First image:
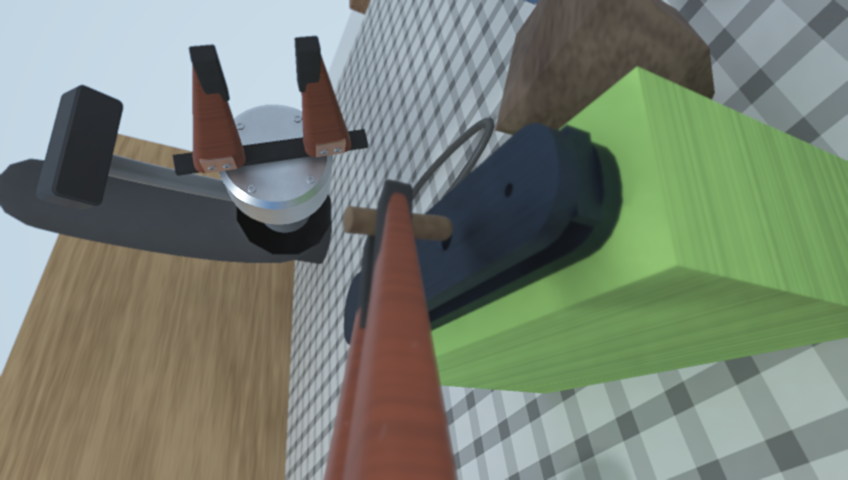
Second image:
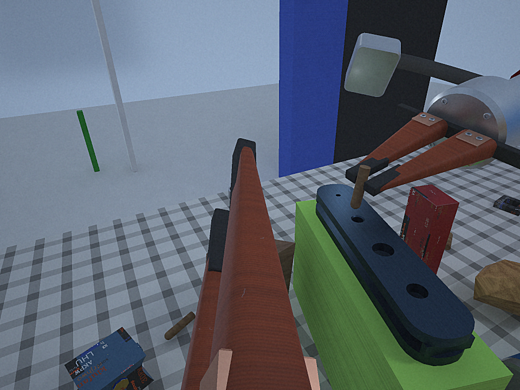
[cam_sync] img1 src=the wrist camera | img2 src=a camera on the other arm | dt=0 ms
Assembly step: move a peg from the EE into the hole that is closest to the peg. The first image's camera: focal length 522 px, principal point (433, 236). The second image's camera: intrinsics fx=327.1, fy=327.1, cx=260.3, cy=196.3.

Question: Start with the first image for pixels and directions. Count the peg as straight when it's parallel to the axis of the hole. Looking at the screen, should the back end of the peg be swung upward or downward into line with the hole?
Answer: upward

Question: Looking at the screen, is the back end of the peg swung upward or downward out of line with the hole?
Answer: downward

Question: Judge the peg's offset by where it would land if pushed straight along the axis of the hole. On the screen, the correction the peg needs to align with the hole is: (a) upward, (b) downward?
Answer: (b) downward

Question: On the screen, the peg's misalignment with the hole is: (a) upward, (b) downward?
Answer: (a) upward

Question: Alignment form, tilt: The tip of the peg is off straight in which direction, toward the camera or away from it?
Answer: The tip is off straight by 5° away from the camera.

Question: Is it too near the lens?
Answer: Yes

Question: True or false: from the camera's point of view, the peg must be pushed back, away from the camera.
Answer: True

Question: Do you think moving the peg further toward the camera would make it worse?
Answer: Yes
